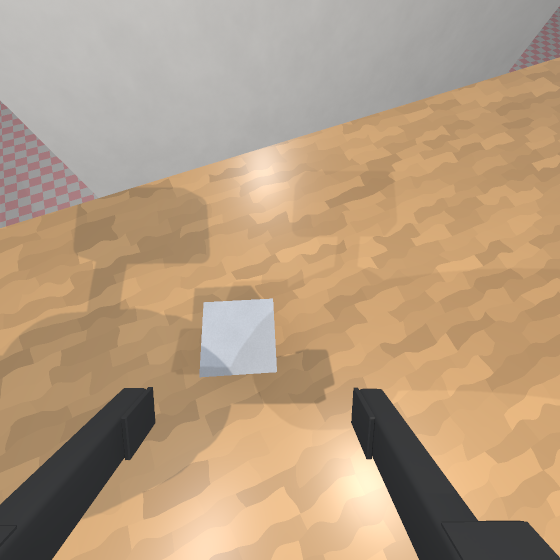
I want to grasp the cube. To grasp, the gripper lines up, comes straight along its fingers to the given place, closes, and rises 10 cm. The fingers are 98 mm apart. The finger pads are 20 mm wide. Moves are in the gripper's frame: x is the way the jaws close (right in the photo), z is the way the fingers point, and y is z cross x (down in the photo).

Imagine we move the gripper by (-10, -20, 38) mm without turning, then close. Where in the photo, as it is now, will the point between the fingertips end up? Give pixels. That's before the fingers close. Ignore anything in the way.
(244, 337)

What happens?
It's held firmly, and lifts cleanly.

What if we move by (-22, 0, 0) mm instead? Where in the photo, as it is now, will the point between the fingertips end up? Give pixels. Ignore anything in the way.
(209, 404)

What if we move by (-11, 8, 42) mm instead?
(243, 373)

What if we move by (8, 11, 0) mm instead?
(269, 425)

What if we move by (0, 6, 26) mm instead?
(258, 385)
